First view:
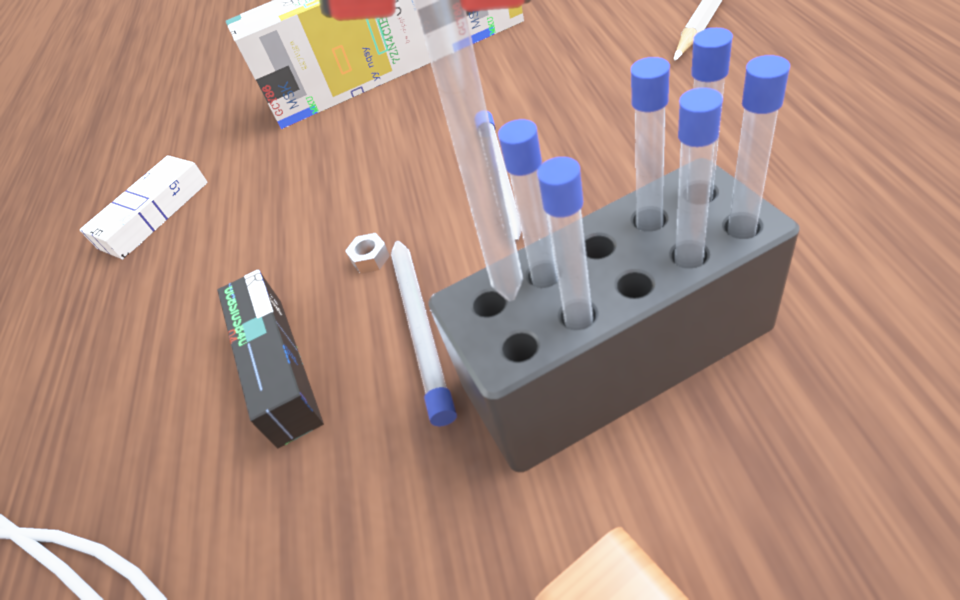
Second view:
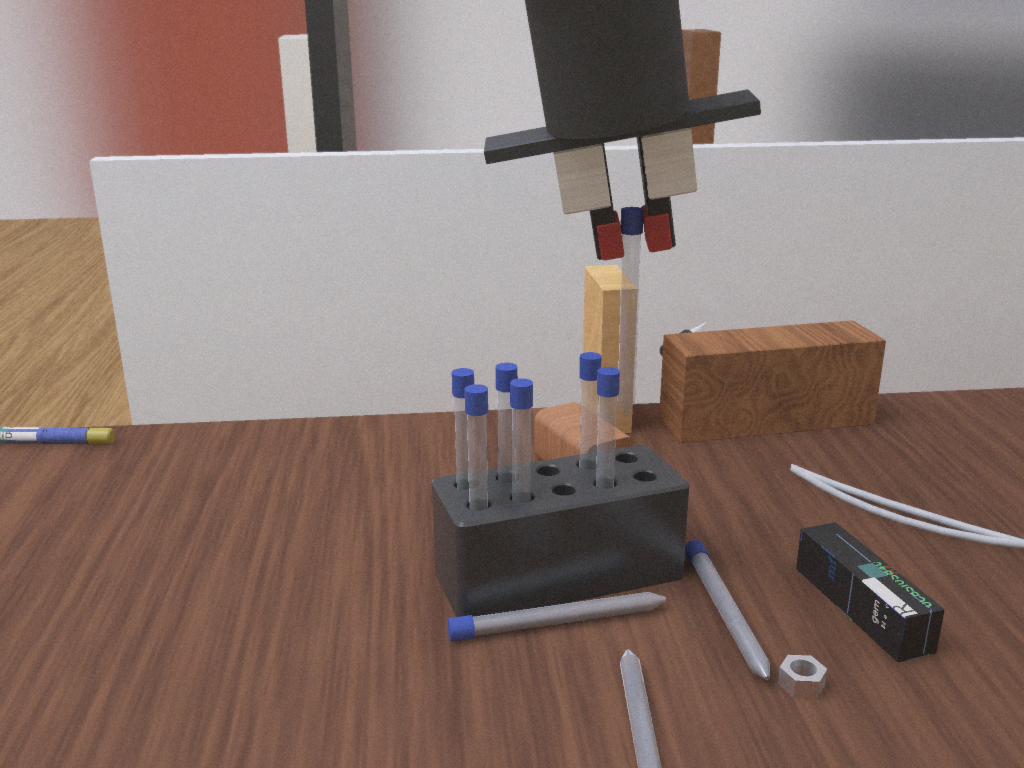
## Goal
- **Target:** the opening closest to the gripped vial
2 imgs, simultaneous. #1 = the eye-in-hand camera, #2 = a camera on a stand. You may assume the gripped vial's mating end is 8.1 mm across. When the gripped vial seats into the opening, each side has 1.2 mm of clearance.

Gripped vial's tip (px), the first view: x=511, y=298
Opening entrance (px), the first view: x=519, y=345
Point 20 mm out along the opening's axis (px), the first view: x=508, y=302
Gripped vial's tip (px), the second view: x=625, y=415
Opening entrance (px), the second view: x=626, y=457
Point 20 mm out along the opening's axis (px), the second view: x=628, y=419
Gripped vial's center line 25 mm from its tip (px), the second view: x=627, y=365
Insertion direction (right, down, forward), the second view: [0.01, 0.93, 0.38]
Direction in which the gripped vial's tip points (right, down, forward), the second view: [0.02, 0.93, 0.38]
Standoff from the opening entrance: 21.7 mm
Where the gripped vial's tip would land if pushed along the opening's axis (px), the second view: x=624, y=457
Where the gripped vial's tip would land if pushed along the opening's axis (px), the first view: x=523, y=345
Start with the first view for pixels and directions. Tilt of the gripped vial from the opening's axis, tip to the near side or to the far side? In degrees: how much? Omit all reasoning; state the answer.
0.0°
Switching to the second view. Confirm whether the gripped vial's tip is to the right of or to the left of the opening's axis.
Left
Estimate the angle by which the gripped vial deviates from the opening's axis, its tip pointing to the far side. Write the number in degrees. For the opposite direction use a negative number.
0.1
